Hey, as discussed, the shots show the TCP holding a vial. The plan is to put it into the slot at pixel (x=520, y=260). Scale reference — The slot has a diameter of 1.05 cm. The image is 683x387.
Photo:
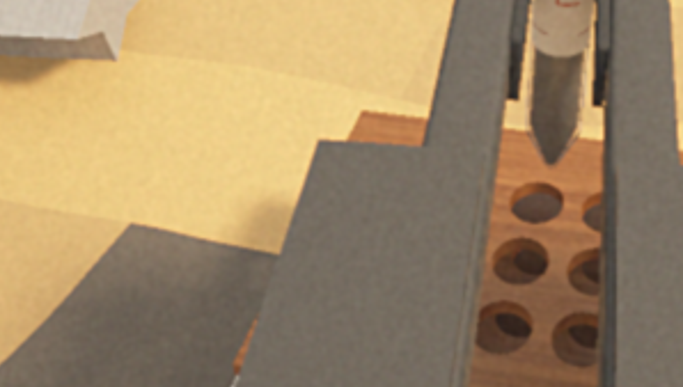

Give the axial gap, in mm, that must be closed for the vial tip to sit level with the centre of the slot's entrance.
20 mm
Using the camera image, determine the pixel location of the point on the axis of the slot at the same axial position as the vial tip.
[516, 179]
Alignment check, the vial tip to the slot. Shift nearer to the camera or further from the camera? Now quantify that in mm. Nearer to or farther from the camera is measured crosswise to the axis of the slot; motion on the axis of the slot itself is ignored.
Nearer, 3 mm
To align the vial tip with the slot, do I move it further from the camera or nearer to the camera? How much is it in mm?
Nearer, 3 mm
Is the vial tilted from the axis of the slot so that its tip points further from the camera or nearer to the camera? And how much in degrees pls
0°
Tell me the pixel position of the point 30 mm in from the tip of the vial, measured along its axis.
[561, 28]
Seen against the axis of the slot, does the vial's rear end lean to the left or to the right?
Right
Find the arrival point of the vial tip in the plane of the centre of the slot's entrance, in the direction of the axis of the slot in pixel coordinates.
[552, 244]
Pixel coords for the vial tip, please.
[550, 163]
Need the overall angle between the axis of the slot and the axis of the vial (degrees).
4°
